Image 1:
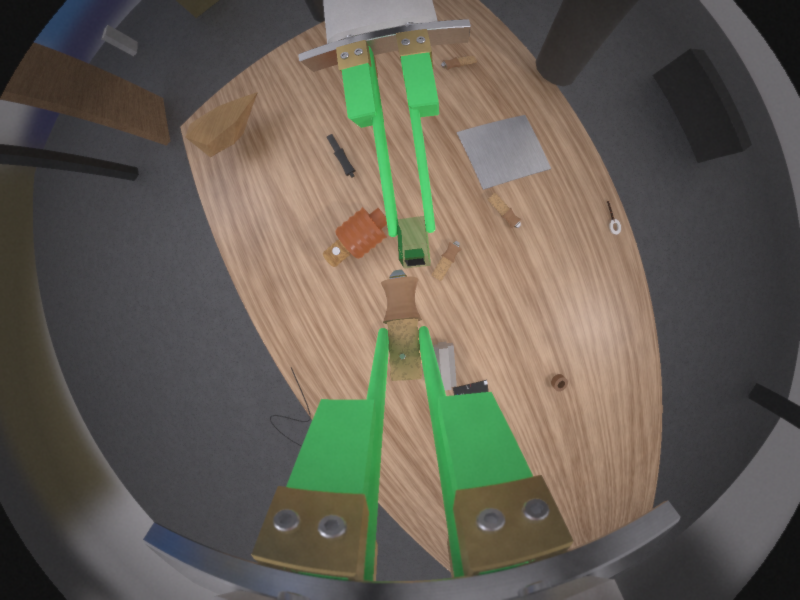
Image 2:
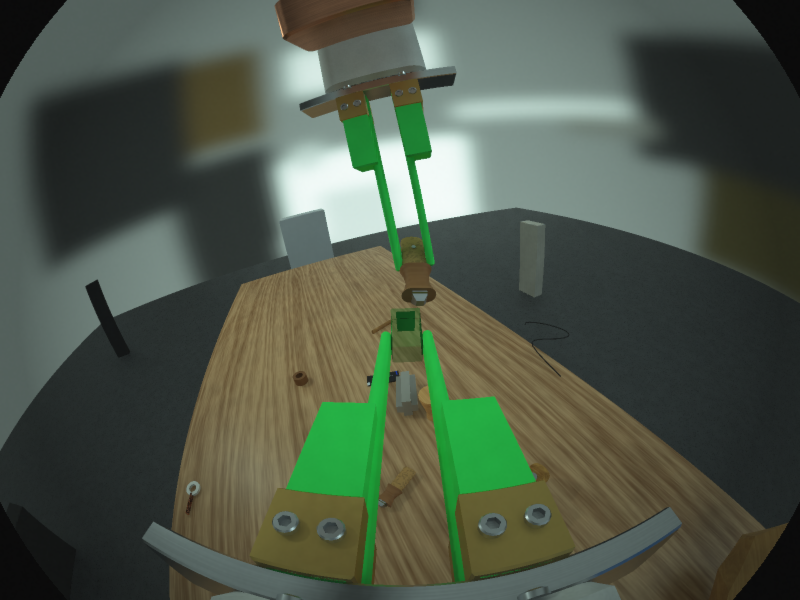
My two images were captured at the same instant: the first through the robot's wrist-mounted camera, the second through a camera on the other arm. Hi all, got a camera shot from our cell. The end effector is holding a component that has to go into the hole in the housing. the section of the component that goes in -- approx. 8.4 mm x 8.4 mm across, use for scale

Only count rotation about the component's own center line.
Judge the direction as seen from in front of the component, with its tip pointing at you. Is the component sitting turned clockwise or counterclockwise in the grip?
clockwise
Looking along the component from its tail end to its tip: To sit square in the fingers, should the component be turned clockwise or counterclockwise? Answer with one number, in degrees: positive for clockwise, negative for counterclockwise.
15
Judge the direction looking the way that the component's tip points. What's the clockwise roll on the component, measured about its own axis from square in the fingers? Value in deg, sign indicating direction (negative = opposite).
-15
